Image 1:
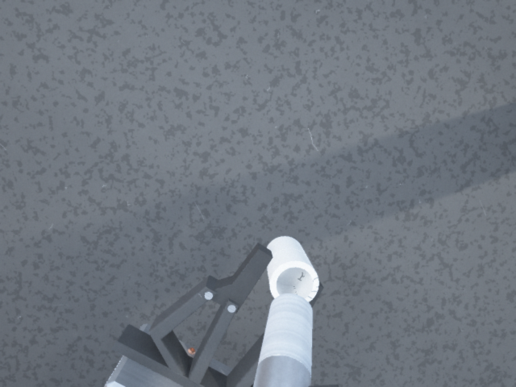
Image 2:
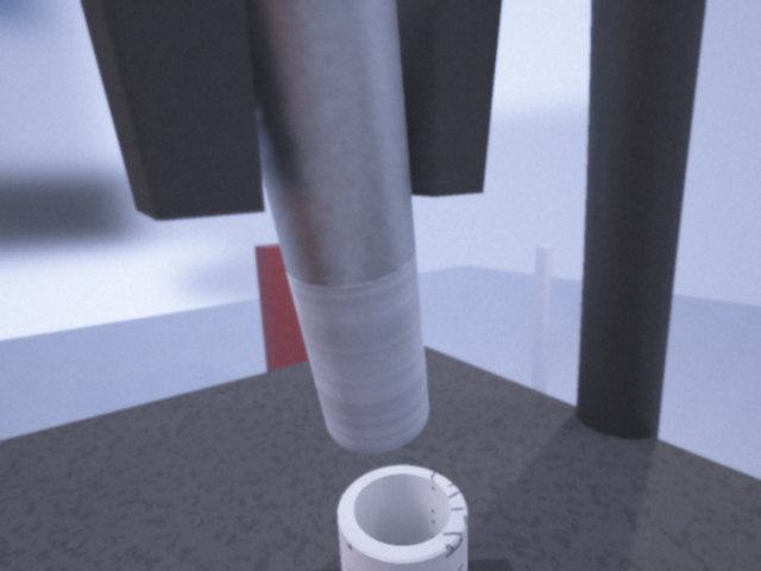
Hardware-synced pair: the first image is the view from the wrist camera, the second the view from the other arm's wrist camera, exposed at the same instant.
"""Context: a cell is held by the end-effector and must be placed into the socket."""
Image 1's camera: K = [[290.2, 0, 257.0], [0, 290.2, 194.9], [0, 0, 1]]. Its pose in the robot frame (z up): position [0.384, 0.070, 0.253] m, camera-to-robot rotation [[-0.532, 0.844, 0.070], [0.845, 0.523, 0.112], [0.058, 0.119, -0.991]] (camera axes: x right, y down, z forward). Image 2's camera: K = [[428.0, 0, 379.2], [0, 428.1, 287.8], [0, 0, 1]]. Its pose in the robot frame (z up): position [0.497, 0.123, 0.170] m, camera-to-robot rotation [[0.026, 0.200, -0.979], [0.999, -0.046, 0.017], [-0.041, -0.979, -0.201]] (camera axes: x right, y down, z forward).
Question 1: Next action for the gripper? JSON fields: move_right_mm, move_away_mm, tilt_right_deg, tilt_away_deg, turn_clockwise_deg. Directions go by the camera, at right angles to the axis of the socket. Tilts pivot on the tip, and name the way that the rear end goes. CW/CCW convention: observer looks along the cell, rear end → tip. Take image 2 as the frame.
{"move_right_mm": 3.9, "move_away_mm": 3.3, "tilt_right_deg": 4, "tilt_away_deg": 17, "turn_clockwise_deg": 0}
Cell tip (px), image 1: [291, 310]
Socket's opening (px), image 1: [294, 284]
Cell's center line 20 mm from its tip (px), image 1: [286, 348]
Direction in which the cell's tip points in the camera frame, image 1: [0.19, -0.34, 0.92]
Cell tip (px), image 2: [377, 411]
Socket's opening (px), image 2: [402, 505]
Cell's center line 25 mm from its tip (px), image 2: [356, 291]
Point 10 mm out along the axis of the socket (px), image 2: [400, 461]
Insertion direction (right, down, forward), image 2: [0.04, 0.97, 0.24]
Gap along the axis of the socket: 22.9 mm
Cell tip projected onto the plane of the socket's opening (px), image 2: [382, 519]
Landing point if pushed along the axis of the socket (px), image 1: [284, 285]
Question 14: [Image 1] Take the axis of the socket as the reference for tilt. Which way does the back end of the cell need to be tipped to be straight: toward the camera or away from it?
The back end needs to be tipped toward the camera.
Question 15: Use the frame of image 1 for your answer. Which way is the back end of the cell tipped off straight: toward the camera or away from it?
The back end is tipped away from the camera.
